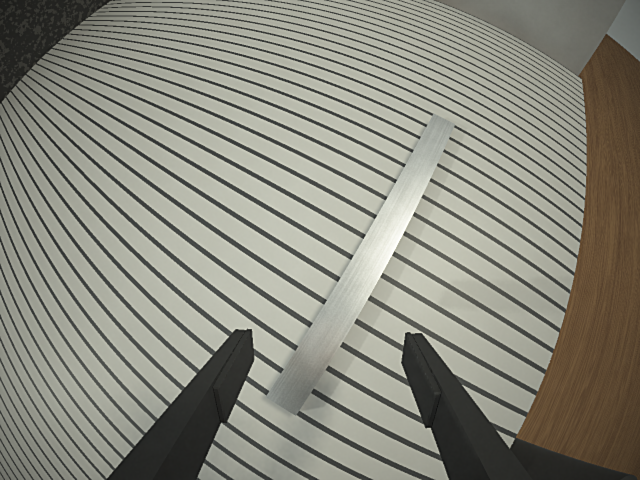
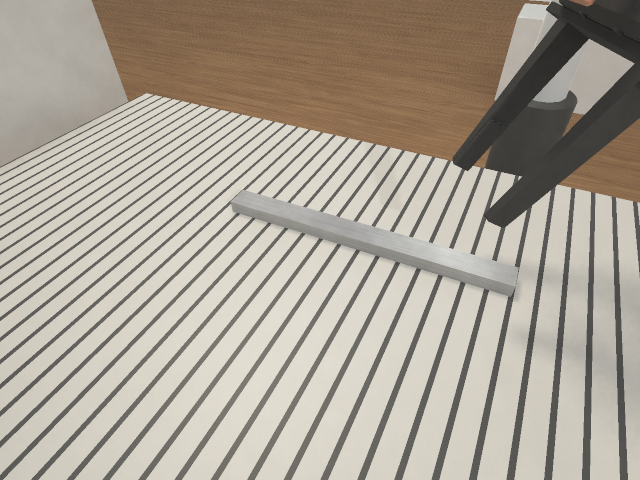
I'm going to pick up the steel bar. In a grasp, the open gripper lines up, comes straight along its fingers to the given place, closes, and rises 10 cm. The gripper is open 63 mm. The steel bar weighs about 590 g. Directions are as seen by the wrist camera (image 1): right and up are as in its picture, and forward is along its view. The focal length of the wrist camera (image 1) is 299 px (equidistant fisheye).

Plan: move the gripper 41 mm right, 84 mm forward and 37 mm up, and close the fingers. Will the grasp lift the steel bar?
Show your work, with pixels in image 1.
Open fingertips: [338, 250] and [427, 251]
Their height above the table: 11 mm
Way in: clear.
The fingers overlap it by 6 mm from their tips.
They meet a corner or a slope.
That's too steep for friction to hold.
Answer: No

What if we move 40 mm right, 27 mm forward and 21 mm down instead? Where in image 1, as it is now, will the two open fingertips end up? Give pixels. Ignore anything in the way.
[343, 364] and [456, 359]

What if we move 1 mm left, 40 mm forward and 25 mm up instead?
[265, 276] and [382, 278]

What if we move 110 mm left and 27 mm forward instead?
[97, 311] and [179, 324]
